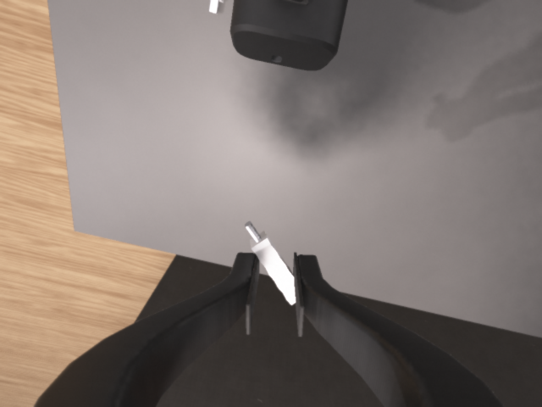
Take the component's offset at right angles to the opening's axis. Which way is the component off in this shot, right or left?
It's off to the left.
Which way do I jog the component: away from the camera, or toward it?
away
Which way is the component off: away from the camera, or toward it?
toward
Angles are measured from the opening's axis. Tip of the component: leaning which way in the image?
Left
